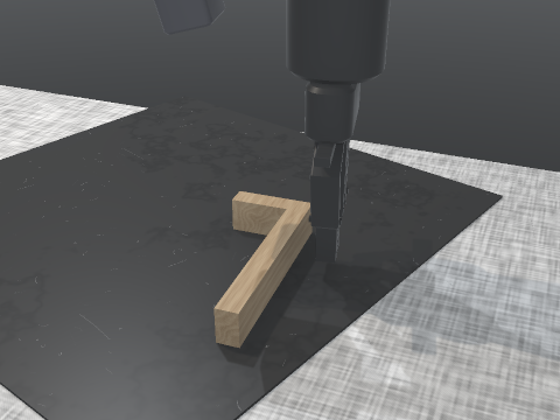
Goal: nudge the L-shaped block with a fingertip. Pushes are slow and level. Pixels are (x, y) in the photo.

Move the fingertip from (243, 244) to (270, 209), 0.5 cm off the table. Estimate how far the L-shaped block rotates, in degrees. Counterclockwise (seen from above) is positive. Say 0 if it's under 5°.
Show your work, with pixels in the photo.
In the photo, it goes mostly up.
The center of mass is at (267, 252). Projected to the push's height, it's at (267, 262).
The push's line passes left of the center of mass.
Pushing up, left of the center of mass, turns it clockwise.
Answer: -11
